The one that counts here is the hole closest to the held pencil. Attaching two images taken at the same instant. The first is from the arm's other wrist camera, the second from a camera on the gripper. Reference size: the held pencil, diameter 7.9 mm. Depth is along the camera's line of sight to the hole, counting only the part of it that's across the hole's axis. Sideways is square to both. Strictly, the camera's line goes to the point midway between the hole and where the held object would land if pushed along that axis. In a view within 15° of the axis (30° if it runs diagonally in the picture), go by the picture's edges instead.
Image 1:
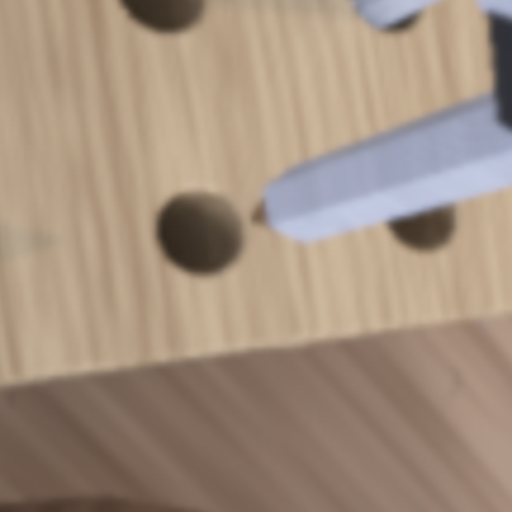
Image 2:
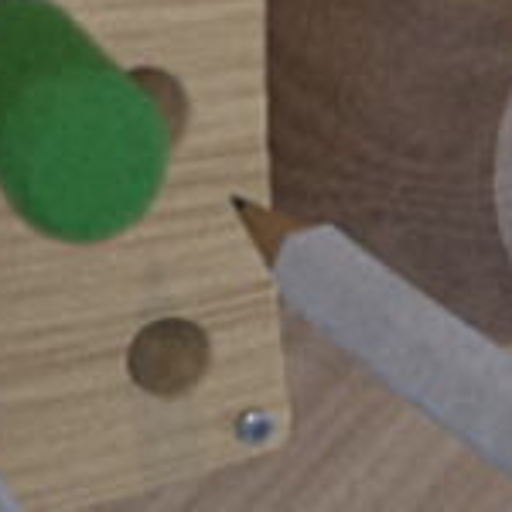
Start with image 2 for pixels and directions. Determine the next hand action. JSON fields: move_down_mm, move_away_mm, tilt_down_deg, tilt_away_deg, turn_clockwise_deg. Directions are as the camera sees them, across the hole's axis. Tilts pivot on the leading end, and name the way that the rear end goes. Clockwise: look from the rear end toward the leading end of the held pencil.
{"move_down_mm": 0.3, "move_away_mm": -0.7, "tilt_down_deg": 0, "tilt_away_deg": 0, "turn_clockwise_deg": 0}
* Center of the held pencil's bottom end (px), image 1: (254,219)
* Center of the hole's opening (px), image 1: (201,231)
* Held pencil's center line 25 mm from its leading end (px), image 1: (355,185)
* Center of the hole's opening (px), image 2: (145,117)
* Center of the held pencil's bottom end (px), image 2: (234,199)
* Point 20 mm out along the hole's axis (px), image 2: (249,217)
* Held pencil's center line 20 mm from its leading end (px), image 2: (374,317)
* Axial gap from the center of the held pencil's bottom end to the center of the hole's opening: 16.3 mm
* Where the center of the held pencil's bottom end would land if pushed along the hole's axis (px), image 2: (151,119)
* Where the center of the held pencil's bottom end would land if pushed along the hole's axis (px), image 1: (199,237)
